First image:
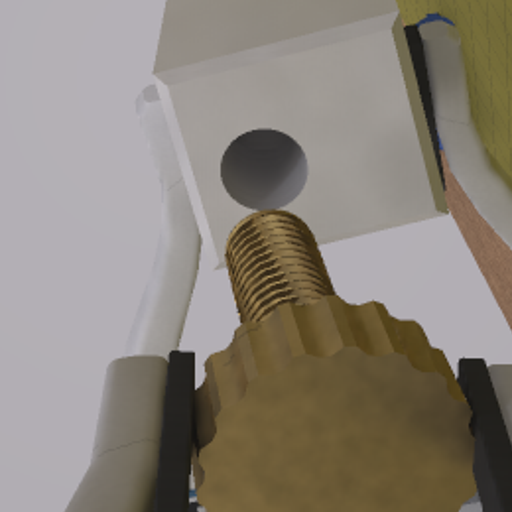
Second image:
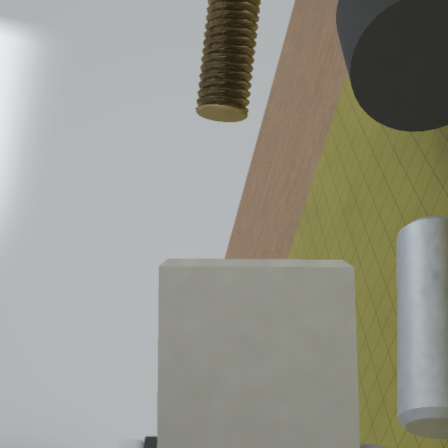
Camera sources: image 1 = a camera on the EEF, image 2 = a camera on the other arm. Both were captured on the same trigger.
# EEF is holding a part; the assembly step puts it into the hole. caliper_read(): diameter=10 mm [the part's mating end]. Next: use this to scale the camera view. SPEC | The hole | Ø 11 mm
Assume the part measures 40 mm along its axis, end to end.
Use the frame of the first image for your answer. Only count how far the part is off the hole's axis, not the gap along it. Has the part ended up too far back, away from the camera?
No
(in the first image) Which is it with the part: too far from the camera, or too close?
Too close to the camera, 2.4 mm.
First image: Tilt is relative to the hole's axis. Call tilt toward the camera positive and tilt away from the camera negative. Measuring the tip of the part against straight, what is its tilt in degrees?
+4°
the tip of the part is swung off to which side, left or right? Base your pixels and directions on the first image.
left
